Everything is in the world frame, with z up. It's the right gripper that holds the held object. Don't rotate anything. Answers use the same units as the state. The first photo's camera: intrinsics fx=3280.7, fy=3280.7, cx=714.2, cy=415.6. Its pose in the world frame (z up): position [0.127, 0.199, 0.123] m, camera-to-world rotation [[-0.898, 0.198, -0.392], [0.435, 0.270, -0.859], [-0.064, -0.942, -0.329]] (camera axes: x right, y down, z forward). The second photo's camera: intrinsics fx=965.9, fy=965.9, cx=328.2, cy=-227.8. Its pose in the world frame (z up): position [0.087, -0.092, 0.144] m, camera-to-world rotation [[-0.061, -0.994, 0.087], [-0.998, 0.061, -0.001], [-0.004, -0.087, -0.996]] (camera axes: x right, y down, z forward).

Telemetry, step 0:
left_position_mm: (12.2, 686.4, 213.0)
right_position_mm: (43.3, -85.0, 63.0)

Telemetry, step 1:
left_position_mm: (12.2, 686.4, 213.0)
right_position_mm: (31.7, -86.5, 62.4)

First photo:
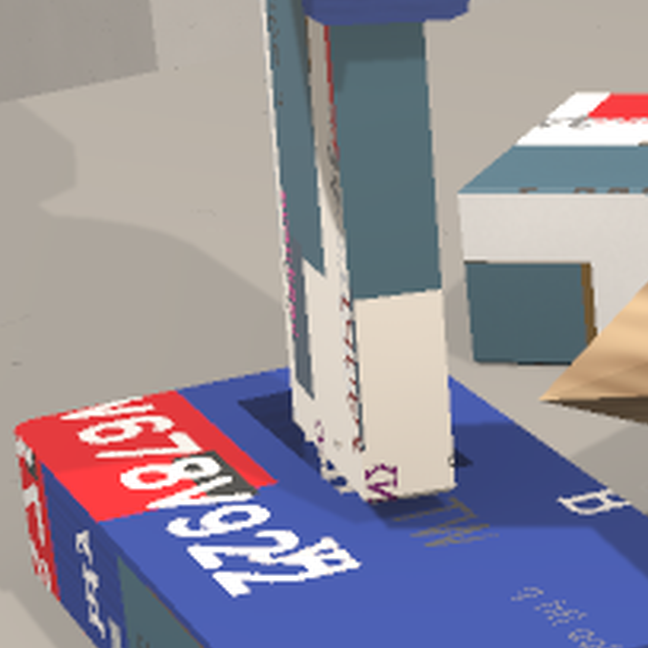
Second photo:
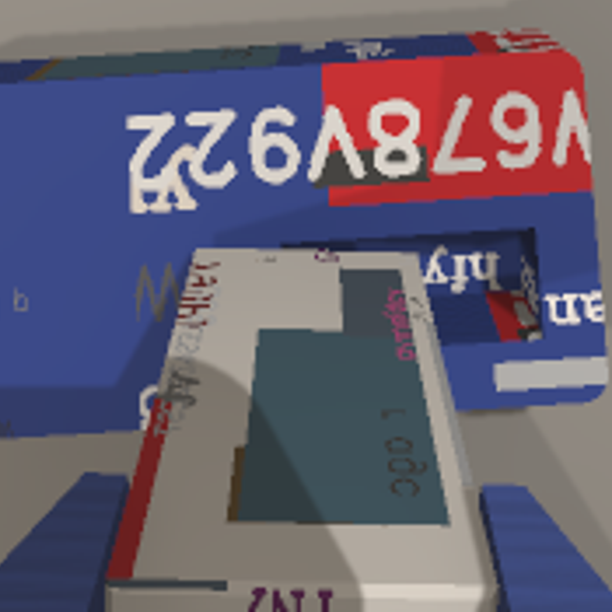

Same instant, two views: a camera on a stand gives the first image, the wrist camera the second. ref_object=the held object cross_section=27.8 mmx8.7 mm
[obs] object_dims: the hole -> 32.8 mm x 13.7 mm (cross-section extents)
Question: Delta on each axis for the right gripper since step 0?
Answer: (-11.6, -1.5, -0.6)

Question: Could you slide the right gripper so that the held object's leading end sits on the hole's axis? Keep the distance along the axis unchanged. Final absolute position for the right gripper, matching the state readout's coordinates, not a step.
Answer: (29.2, -99.9, 62.4)
